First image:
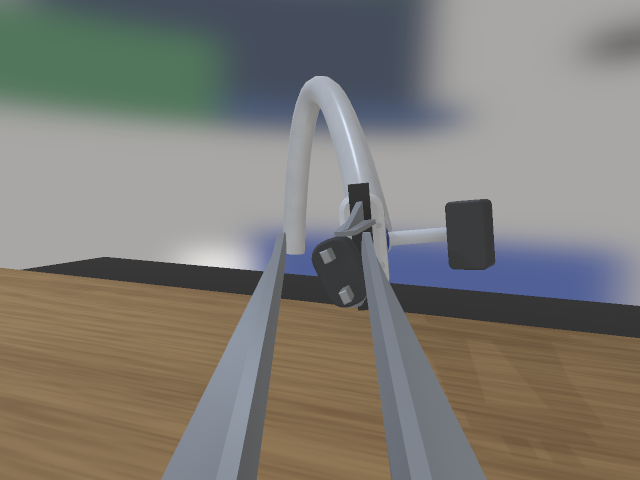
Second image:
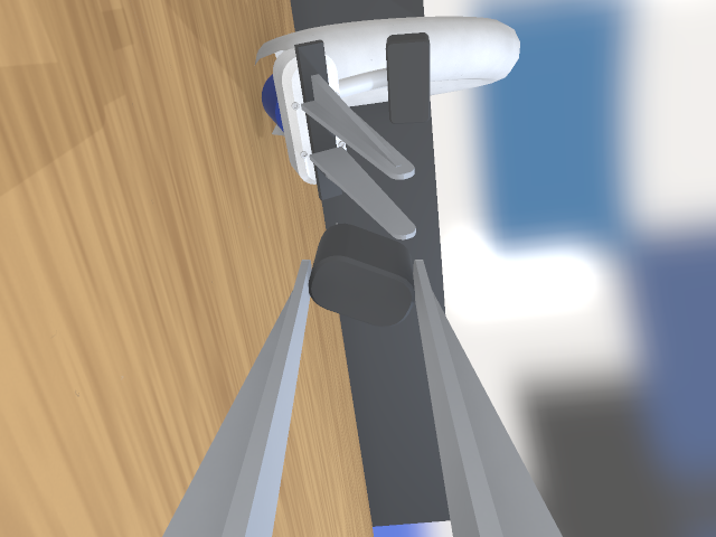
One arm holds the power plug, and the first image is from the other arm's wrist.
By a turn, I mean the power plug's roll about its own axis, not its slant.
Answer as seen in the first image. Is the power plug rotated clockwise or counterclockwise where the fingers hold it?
counterclockwise
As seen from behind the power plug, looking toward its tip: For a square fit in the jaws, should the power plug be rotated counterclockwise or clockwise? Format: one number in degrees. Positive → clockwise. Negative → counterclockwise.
-21.0
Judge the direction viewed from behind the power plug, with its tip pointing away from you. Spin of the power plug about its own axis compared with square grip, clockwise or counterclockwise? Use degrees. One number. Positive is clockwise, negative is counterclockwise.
21.0
